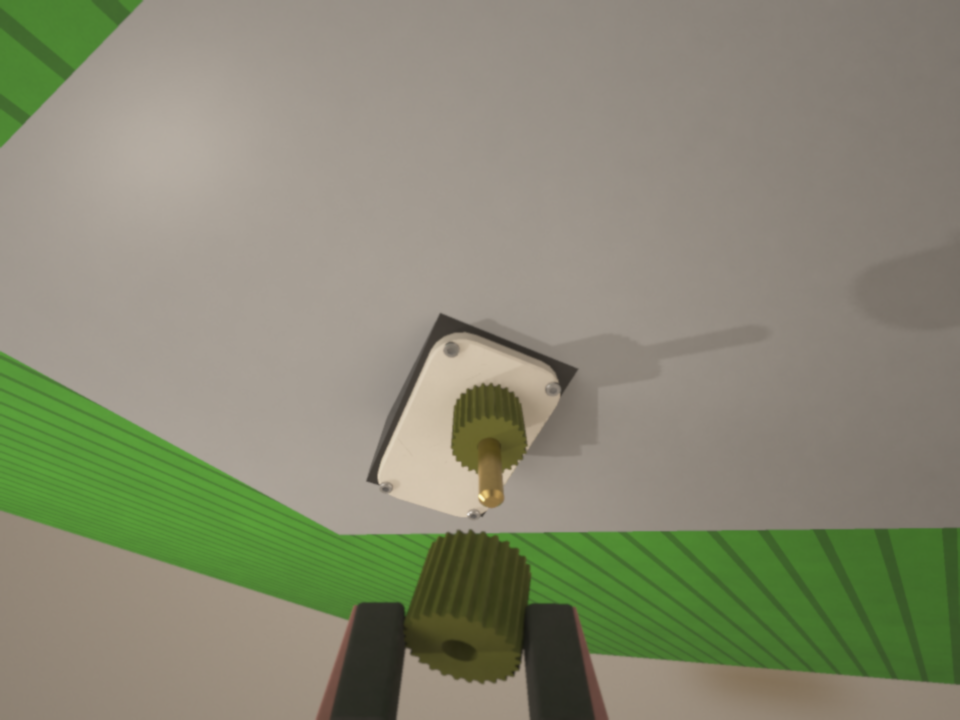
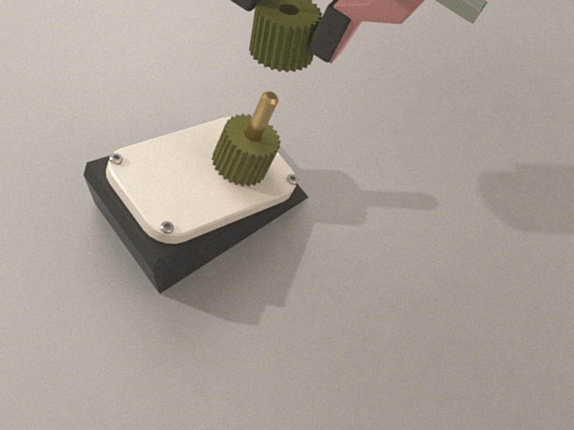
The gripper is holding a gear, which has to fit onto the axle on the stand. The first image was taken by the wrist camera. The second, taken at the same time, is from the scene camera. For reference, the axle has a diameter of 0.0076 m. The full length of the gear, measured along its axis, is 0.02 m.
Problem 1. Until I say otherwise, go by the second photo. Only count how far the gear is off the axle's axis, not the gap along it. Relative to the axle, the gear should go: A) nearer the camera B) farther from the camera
A

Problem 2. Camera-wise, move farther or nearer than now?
Nearer

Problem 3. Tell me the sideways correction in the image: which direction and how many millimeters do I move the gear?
Right, 3.6 mm

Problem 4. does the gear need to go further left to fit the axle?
no

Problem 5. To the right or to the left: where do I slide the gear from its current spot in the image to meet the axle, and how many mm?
To the right, 3.6 mm

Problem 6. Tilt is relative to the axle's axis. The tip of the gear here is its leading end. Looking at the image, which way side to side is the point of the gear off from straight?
Right
